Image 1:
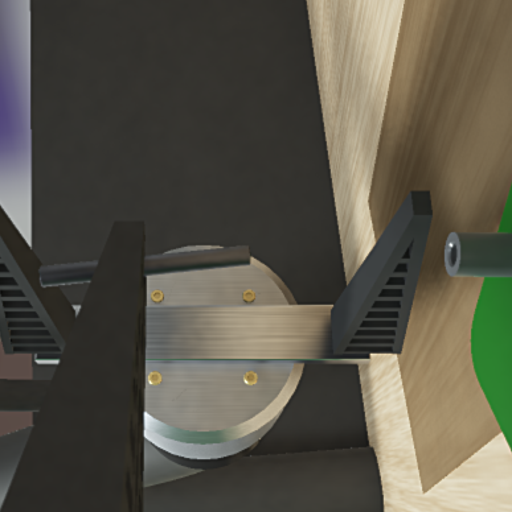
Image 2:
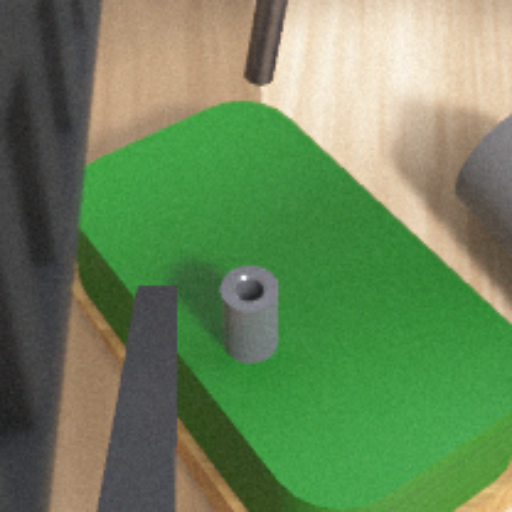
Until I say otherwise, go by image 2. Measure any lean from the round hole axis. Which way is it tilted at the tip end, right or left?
left

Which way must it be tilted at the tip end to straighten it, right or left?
right

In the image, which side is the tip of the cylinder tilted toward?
Left

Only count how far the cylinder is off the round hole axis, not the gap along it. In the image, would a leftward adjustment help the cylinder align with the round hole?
Yes

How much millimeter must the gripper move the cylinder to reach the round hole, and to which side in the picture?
1.7 mm to the left

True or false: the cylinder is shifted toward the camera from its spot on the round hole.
False

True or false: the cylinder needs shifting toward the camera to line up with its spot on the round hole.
True

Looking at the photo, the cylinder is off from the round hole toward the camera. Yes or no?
No
